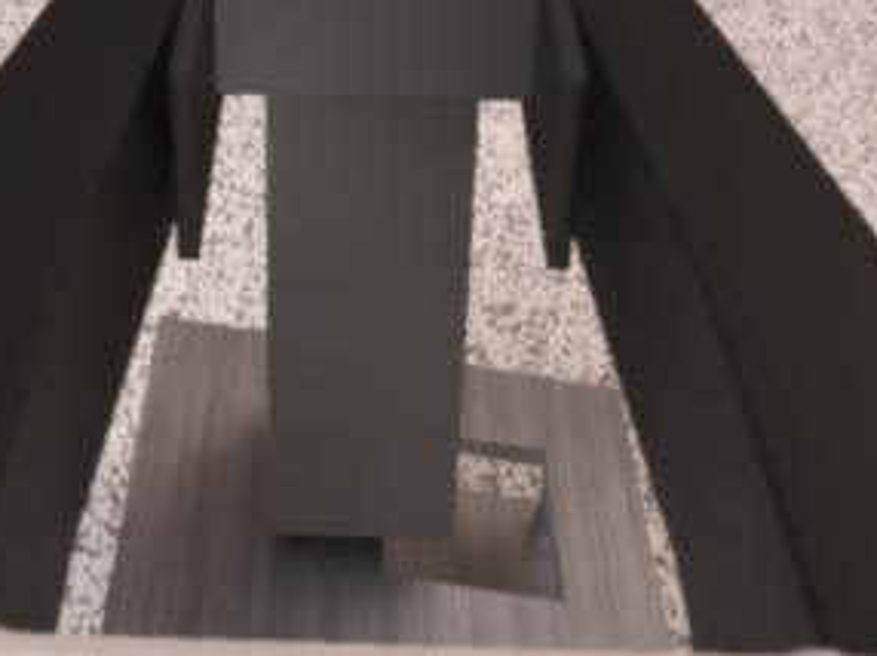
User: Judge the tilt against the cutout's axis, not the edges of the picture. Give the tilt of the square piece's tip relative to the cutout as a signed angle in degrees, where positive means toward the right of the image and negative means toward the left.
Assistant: +9°
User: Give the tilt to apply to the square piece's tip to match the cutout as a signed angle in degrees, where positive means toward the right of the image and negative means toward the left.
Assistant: -9°
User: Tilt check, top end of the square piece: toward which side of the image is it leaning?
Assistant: Left
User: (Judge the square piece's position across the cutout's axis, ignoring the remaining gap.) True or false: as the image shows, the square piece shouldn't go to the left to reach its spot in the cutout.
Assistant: True
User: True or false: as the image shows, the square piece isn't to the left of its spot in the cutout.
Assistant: False
